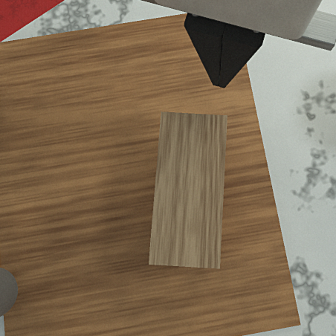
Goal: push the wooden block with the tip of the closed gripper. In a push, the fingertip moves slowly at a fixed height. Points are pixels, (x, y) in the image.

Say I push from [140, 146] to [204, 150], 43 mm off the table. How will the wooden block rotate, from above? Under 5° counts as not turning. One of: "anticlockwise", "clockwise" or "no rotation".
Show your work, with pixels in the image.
In the image, it goes mostly right.
The center of mass is at [190, 191].
The push's line passes above the center of mass.
Pushing right, above the center of mass, turns it clockwise.
Answer: clockwise
